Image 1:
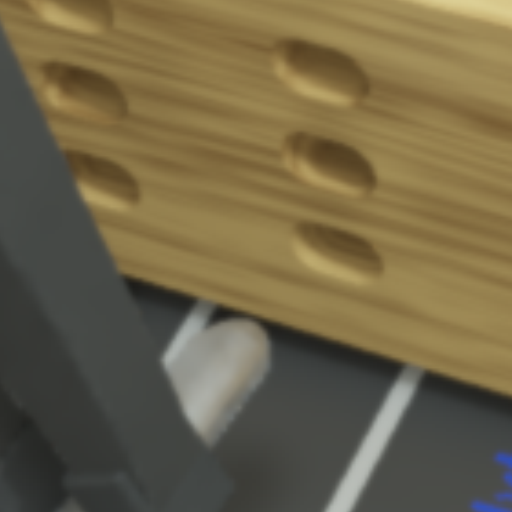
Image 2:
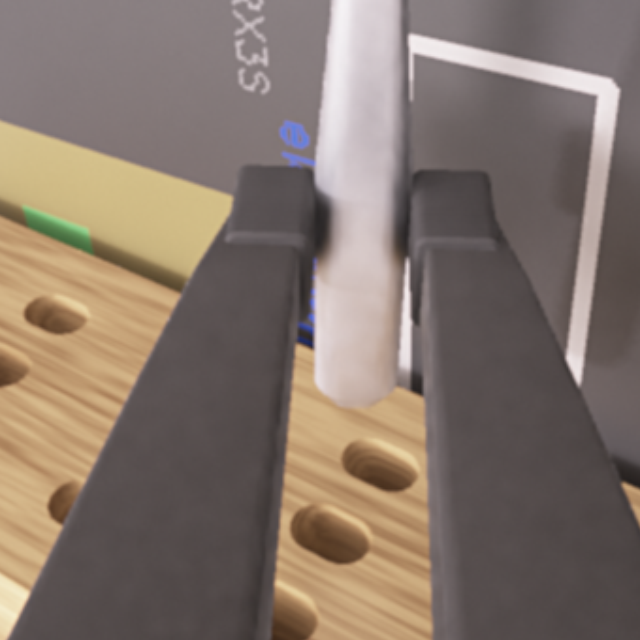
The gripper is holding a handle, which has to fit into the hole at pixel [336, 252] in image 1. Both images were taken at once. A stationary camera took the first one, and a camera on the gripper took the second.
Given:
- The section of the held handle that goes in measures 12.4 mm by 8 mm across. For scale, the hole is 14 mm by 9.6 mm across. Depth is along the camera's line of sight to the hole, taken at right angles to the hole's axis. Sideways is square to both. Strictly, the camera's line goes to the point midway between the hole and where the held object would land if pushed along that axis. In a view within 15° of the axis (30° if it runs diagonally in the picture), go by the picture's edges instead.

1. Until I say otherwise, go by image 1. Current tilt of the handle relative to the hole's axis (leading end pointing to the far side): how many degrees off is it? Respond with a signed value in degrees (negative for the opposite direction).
1.1

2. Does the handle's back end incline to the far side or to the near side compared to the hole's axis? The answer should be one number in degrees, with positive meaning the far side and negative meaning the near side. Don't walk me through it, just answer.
-1.1

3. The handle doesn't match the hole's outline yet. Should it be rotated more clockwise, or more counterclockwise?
It should be rotated more clockwise.

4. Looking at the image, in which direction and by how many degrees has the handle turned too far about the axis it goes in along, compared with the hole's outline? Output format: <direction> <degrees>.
counterclockwise 28.8

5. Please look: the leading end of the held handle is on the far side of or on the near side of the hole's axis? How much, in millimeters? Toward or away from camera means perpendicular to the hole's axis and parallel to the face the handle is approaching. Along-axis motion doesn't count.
8.2 mm to the near side

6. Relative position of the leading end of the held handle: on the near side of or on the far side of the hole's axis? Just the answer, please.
near side

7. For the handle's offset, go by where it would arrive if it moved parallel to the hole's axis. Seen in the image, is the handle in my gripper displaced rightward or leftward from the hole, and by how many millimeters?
Leftward, 4.1 mm

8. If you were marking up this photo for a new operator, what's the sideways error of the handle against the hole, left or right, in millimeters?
Left, 4.1 mm

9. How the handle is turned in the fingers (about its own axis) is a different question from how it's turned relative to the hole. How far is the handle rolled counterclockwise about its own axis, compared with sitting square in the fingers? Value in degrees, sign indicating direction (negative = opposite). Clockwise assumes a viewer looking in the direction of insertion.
0.0
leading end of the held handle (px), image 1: [243, 334]
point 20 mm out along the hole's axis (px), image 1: [268, 354]
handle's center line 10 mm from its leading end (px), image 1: [204, 386]
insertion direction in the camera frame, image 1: [0.44, -0.64, 0.63]
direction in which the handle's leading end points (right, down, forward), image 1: [0.47, -0.61, 0.64]
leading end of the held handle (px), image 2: [355, 395]
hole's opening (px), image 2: [380, 464]
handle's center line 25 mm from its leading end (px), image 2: [360, 273]
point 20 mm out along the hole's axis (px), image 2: [383, 382]
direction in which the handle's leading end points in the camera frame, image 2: [-0.01, 0.76, 0.65]
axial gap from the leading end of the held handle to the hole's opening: 25.4 mm
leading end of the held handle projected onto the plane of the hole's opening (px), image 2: [353, 502]
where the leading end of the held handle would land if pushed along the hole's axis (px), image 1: [331, 203]

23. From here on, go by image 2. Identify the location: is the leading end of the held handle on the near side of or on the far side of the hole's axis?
near side

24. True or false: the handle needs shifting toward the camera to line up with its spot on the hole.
False
